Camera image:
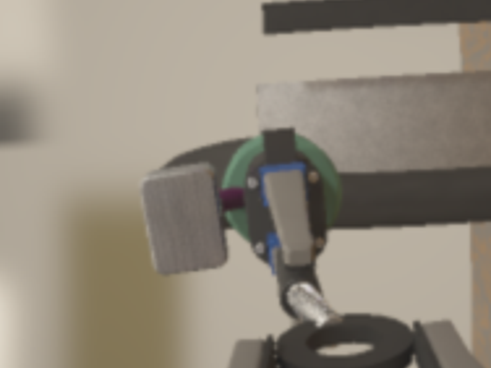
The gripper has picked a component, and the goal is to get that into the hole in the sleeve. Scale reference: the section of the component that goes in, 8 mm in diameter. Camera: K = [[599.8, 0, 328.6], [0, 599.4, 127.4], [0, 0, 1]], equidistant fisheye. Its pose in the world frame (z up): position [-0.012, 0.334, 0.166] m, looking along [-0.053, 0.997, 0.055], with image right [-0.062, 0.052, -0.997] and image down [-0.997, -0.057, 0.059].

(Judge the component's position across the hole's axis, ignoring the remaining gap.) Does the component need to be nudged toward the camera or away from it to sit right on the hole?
Away from it
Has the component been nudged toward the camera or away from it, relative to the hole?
Toward it
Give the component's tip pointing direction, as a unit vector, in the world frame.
[0.00, 0.95, 0.33]
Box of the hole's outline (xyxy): [286, 285, 316, 314]
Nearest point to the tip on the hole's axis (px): (304, 313)
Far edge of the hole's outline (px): (304, 313)
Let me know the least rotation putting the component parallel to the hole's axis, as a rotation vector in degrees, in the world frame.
[-10, 0, 0]
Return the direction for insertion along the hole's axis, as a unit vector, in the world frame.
[0.00, 0.99, 0.16]
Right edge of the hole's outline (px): (316, 296)
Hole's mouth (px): (301, 299)
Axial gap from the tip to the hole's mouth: 11.3 mm
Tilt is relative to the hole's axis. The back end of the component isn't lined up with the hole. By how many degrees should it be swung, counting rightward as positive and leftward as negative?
-10°
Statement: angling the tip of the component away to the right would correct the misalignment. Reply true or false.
true
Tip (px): (302, 296)
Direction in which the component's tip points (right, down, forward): [-0.28, -0.03, 0.96]
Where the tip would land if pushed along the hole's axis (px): (299, 283)
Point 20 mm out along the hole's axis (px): (306, 325)
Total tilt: 10°
